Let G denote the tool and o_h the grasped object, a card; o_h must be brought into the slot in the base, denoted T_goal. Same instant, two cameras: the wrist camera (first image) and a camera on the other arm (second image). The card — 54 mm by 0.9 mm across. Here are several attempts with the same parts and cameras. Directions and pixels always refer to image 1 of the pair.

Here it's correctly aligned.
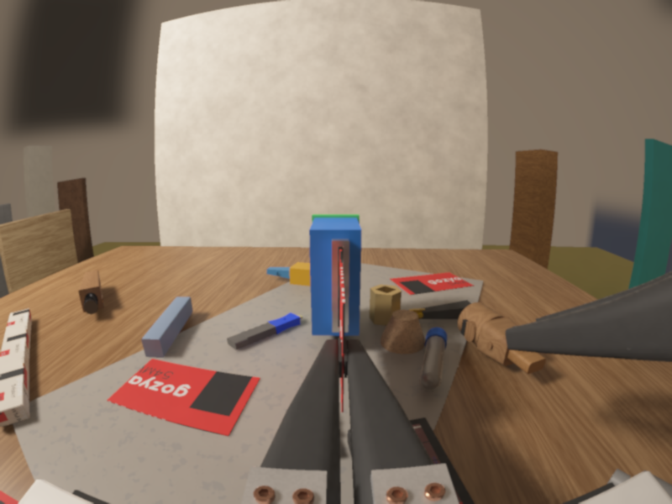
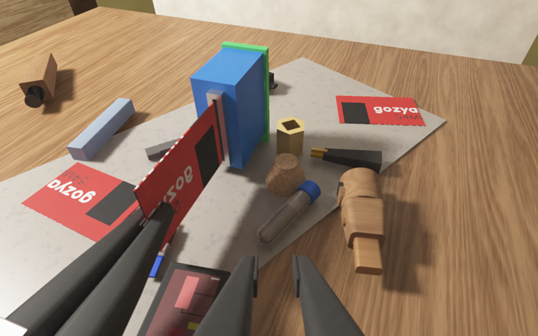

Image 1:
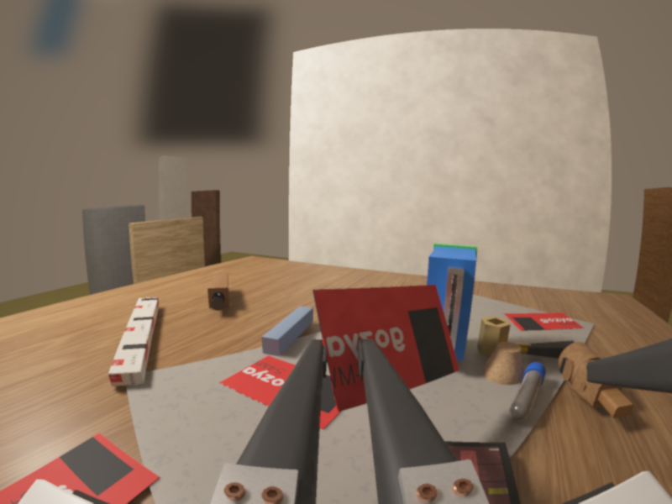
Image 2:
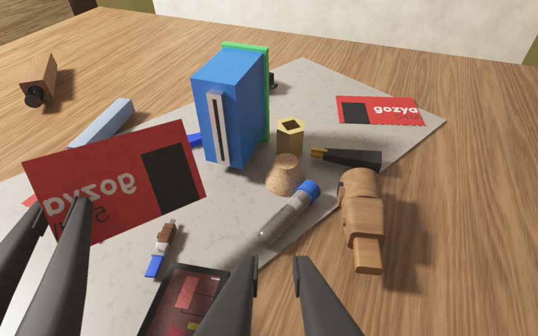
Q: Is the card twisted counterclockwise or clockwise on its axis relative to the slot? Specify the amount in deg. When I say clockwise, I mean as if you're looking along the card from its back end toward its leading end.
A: 30.5 degrees counterclockwise
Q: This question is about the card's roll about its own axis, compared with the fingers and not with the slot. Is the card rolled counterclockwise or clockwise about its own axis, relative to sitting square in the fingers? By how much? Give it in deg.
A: 21.1 degrees counterclockwise
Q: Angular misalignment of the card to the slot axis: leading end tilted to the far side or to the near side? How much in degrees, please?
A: 5.4 degrees to the far side
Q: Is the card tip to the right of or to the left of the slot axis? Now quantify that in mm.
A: 1 mm left
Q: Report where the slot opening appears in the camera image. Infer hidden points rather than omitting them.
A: (451, 314)

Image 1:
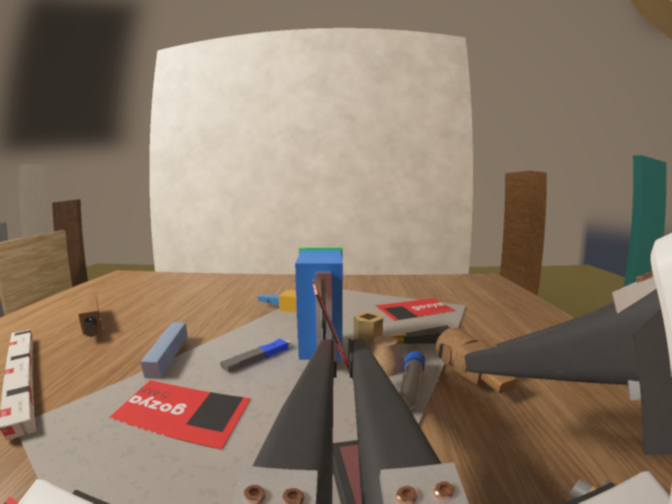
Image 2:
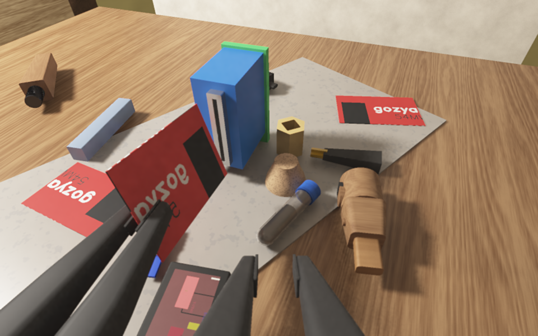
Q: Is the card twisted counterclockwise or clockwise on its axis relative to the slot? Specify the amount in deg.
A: 21.9 degrees counterclockwise
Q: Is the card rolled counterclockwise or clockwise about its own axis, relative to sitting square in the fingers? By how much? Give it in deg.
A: 22.5 degrees counterclockwise
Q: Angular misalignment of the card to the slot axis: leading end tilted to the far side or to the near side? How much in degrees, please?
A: 11.1 degrees to the far side
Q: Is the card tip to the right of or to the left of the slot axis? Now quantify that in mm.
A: 3 mm right
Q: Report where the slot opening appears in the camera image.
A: (323, 317)

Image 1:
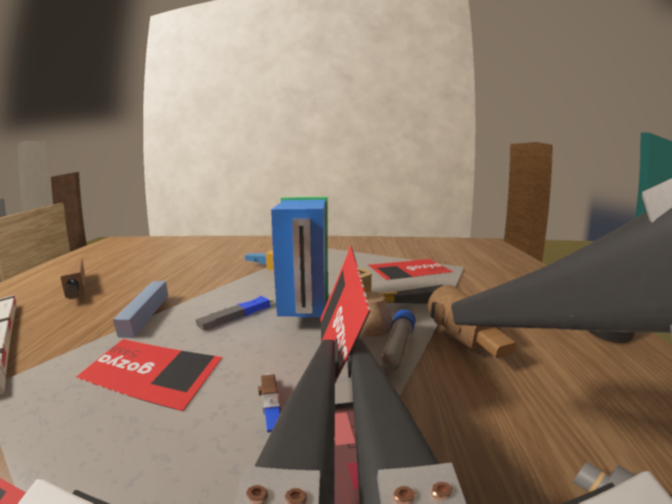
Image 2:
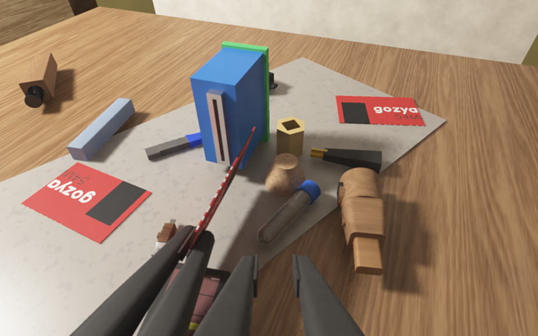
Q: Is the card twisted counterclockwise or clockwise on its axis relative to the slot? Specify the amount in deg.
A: 20.6 degrees clockwise
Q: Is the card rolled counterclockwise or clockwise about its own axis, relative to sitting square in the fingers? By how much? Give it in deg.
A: 20.6 degrees clockwise
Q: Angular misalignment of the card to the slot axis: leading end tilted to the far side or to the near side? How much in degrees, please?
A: 2.3 degrees to the near side
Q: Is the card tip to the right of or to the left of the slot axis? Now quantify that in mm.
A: 23 mm right
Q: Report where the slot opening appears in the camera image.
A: (302, 268)
